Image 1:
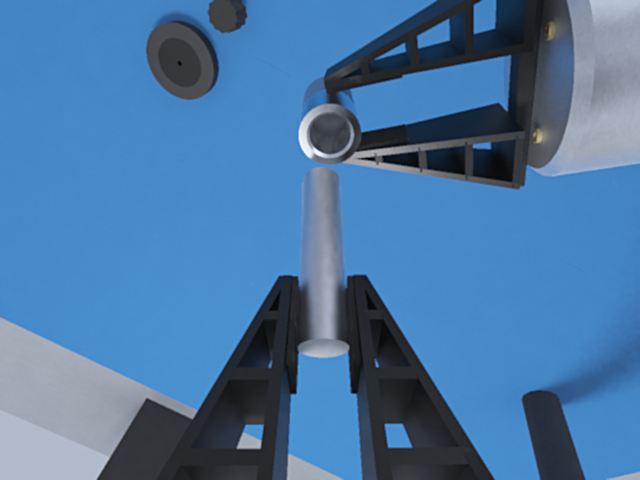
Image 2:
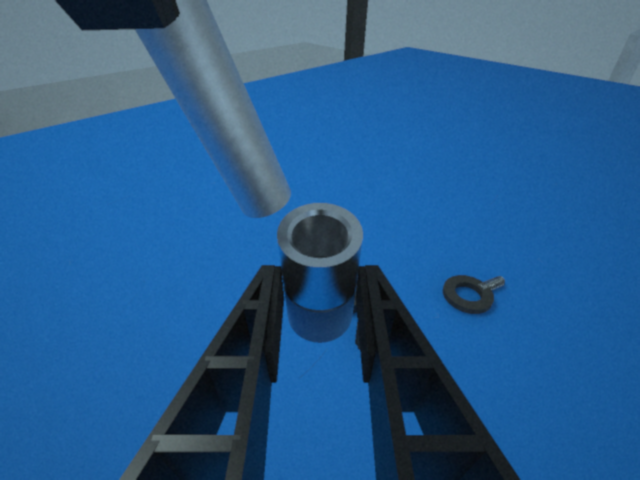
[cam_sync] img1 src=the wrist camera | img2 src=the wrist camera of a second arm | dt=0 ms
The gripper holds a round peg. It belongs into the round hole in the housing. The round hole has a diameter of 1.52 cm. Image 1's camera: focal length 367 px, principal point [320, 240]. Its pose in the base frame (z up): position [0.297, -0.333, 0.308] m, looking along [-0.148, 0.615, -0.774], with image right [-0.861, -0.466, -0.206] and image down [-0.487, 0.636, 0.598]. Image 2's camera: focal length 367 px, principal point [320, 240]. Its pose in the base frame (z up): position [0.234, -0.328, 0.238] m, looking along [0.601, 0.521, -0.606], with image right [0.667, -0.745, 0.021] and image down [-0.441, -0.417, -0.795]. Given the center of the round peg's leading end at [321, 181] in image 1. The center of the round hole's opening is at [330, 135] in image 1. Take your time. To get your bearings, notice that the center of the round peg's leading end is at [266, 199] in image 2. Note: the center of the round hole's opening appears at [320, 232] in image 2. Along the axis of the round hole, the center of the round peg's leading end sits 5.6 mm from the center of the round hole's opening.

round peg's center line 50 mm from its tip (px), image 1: [322, 300]
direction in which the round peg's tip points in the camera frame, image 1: [-0.01, -0.80, 0.60]
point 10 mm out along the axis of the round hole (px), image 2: [320, 205]
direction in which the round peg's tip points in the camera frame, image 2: [0.28, 0.67, 0.69]
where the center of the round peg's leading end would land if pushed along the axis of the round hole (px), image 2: [268, 214]
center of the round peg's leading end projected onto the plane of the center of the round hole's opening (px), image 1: [321, 174]
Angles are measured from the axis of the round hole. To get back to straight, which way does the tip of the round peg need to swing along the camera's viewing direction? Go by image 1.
Away from the camera
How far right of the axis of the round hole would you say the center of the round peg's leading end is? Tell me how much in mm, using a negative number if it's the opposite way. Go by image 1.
-3.8
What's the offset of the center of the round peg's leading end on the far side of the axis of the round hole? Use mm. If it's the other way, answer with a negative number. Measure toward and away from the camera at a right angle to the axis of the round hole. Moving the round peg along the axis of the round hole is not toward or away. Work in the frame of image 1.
+15.2
